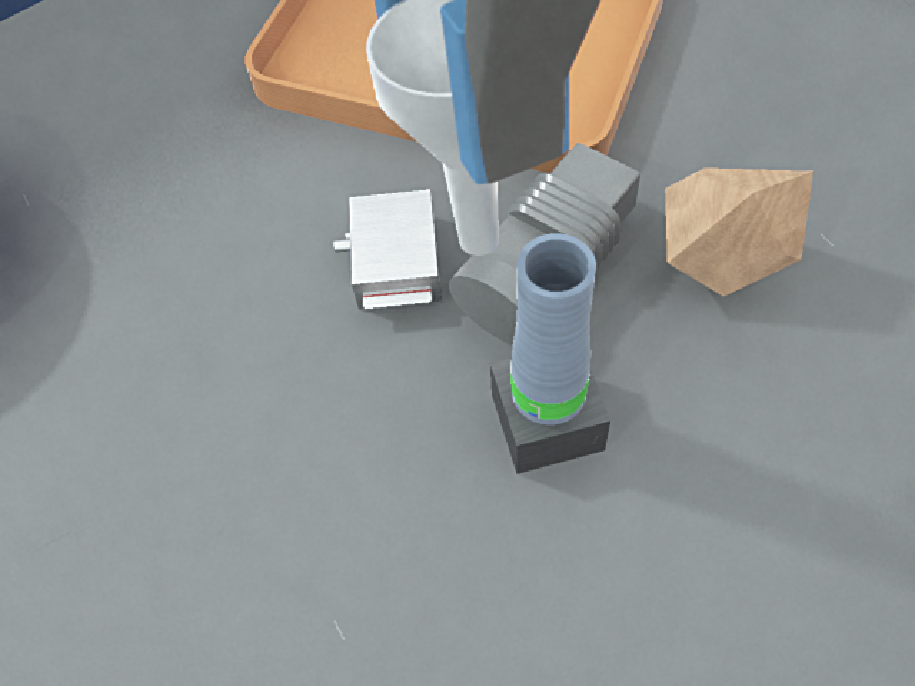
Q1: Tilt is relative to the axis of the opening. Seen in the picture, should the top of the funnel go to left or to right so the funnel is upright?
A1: right

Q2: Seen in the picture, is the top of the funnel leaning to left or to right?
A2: left

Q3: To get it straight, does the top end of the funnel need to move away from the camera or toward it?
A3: Toward

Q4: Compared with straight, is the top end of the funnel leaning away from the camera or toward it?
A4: Away

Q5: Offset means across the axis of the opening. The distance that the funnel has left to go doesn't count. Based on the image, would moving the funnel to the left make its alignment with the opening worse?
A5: Yes

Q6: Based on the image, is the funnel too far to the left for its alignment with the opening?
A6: Yes

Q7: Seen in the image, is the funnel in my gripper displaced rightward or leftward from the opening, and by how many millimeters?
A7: Leftward, 20 mm

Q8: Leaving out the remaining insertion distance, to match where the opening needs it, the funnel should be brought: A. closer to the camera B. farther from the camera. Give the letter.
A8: A
